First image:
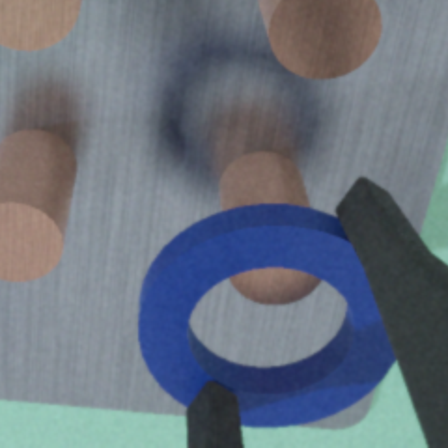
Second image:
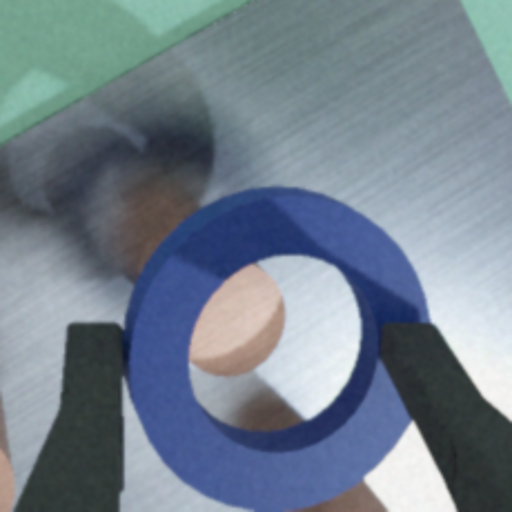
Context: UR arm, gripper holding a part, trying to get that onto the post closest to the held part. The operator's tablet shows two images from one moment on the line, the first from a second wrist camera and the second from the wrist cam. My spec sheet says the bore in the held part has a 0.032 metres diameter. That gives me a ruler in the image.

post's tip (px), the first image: [276, 267]
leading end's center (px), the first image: [266, 307]
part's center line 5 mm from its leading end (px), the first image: [269, 326]
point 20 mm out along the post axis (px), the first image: [290, 344]
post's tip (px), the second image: [230, 319]
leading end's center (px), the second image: [270, 337]
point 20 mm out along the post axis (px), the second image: [272, 370]
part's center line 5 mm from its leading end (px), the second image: [281, 349]
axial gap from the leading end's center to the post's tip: 7 mm
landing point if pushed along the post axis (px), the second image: [255, 319]
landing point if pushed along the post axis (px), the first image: [262, 280]
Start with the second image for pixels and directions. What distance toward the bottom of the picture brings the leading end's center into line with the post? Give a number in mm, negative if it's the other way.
0
